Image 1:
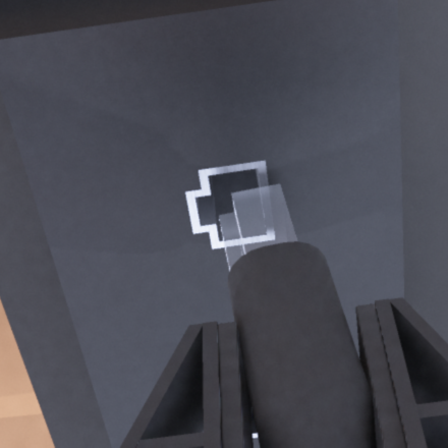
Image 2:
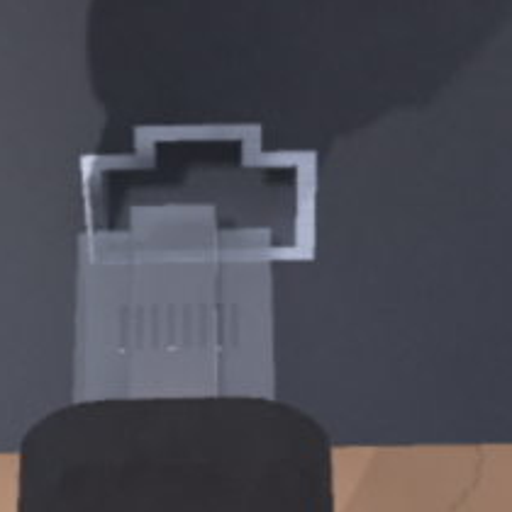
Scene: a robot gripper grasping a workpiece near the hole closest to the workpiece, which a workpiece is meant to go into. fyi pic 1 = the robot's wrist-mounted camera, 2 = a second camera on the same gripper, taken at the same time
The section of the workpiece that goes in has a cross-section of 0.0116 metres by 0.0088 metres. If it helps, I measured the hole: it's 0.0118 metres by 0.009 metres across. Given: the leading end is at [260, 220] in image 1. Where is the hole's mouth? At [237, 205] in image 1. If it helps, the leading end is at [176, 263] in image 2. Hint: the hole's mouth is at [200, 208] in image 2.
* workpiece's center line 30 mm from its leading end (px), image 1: [304, 387]
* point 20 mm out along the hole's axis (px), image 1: [252, 308]
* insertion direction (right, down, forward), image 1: [-0.11, -0.58, 0.81]
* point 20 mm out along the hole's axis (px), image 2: [201, 458]
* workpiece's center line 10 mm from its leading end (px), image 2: [176, 391]
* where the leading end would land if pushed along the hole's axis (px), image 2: [176, 241]
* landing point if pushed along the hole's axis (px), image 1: [259, 211]
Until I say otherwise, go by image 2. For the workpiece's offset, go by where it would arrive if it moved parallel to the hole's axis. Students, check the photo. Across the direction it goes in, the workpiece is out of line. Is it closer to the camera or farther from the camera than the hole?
Farther
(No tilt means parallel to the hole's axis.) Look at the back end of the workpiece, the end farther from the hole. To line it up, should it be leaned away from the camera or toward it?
Toward it
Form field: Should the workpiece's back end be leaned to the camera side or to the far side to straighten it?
The back end should be leaned 3.5° to the camera side.
